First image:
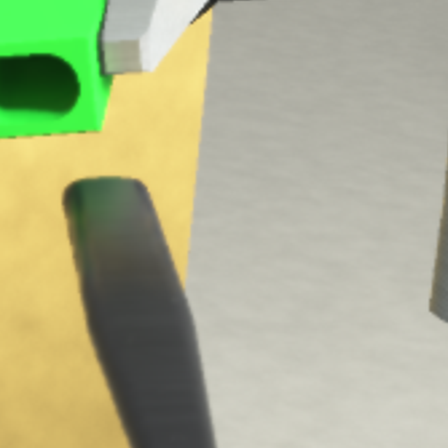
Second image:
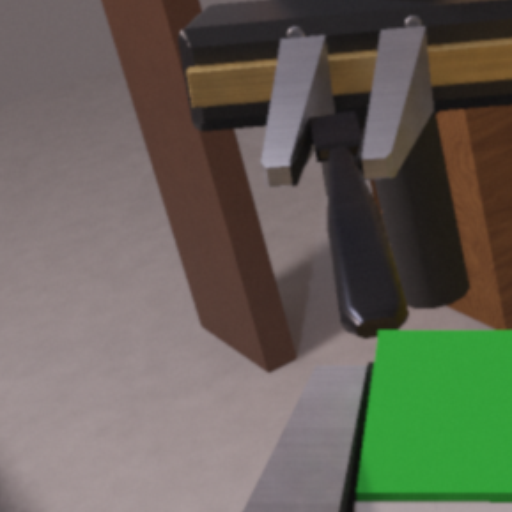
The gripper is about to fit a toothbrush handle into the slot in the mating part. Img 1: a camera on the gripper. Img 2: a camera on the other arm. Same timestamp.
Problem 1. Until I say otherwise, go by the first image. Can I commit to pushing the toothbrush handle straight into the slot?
No. Swing the toothbrush handle's tail end 8 degrees left and 3 degrees away from the camera, pivoting on its leading end. Twist it 6 degrees counterclockwise, as seen from its tail end. Move the toothbrush handle 13.5 mm left. Then push it straight in.

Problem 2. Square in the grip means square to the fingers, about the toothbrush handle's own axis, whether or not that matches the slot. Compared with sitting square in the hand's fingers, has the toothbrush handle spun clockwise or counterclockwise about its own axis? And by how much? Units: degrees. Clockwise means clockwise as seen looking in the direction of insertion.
clockwise, 1 degree
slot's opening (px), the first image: [24, 89]
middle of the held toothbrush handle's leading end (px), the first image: [103, 188]
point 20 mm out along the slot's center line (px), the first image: [6, 132]
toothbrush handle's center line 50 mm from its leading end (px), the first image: [146, 348]
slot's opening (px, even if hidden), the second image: [456, 377]
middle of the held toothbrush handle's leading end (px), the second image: [377, 328]
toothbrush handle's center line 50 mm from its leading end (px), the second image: [353, 214]
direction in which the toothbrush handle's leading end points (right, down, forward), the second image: [0.12, 0.35, -0.93]
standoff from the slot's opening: 26.8 mm
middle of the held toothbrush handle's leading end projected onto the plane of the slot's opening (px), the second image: [364, 418]
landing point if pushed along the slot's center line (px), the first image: [116, 125]

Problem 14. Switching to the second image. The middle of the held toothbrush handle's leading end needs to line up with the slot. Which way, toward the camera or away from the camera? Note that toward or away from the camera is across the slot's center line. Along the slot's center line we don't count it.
toward

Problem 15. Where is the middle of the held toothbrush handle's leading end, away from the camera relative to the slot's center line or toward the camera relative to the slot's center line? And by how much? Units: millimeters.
away, 7.1 mm

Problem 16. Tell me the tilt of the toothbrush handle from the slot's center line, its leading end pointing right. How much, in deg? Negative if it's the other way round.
+9

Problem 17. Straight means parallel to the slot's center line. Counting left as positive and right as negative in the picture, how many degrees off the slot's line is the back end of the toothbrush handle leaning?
9°
